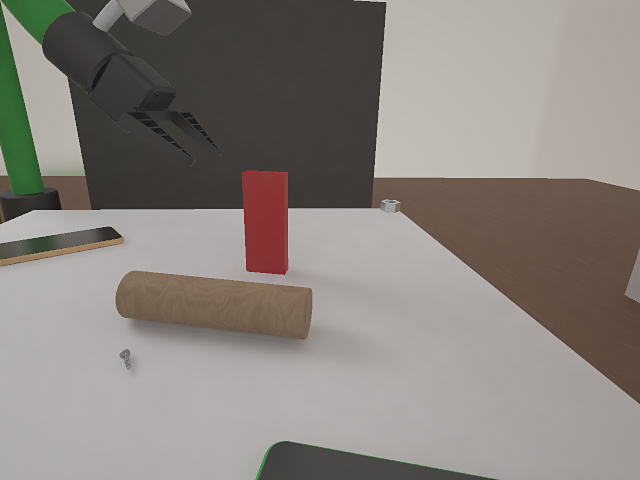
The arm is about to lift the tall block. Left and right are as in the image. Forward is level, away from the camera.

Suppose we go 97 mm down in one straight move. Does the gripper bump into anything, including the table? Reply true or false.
false
